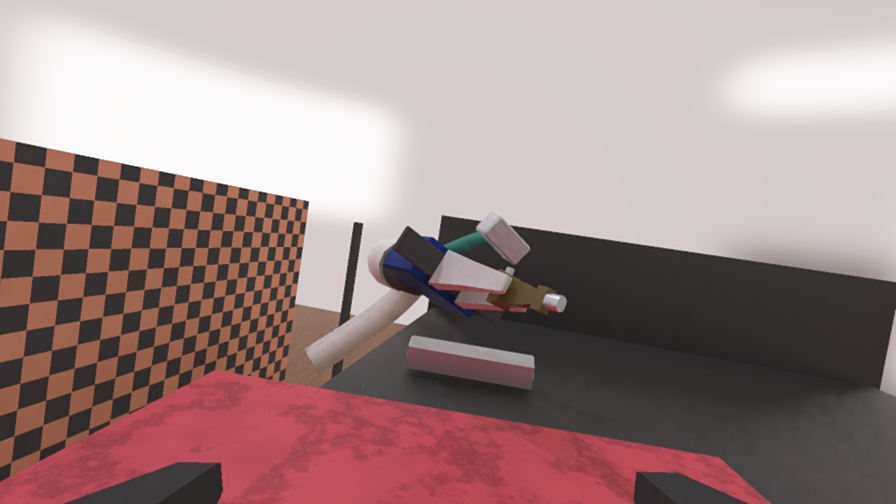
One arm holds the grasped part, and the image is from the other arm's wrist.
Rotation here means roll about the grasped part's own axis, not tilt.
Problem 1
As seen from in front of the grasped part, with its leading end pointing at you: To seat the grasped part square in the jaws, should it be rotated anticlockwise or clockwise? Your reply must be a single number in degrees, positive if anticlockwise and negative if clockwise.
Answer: -9
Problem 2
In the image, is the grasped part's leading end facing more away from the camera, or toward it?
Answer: toward
